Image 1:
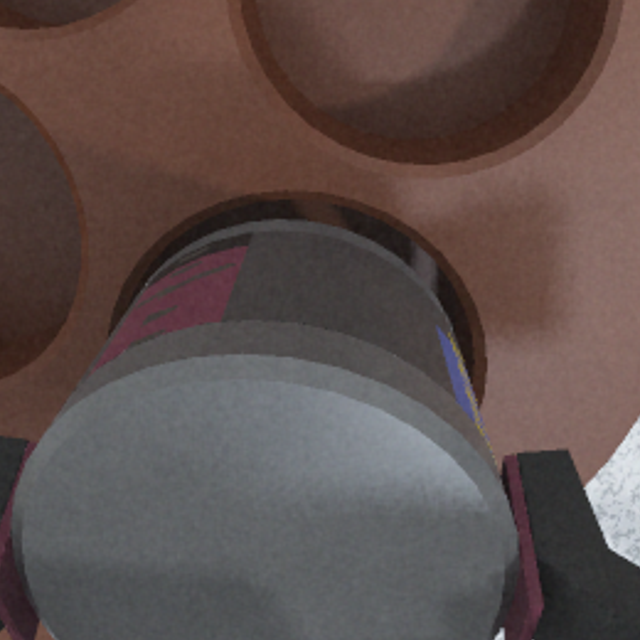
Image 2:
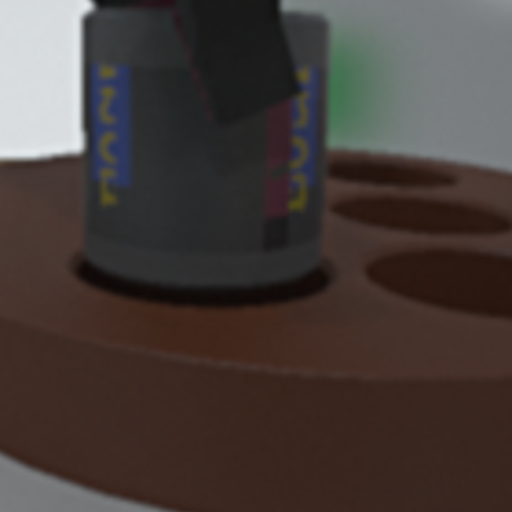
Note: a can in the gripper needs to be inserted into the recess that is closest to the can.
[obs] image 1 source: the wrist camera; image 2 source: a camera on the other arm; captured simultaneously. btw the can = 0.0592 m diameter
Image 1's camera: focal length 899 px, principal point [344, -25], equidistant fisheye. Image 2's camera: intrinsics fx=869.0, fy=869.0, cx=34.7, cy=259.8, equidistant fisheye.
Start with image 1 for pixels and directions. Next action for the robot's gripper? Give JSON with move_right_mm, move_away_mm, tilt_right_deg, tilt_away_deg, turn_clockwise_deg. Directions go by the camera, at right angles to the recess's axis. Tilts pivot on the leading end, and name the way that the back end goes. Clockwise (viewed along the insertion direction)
{"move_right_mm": 1.0, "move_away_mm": -0.2, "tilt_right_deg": 0, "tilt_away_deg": 0, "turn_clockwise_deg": 0}
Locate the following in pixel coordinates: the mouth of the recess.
[294, 374]
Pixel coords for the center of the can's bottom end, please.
[288, 377]
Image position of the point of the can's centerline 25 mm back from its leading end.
[278, 445]
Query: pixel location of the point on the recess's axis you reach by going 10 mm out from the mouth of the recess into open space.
[291, 398]
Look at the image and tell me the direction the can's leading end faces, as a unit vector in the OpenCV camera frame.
[0.00, 0.02, 1.00]
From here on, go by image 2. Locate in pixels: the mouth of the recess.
[203, 263]
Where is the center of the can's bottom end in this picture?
[202, 256]
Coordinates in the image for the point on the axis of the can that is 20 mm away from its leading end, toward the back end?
[204, 177]
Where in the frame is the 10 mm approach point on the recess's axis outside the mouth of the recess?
[204, 224]
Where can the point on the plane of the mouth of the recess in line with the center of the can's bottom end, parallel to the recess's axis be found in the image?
[201, 262]
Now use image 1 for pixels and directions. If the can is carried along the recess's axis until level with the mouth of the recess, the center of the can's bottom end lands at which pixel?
[289, 374]
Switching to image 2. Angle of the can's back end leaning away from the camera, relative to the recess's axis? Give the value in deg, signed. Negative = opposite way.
0
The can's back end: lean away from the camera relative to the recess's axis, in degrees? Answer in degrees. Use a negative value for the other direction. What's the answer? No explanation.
0
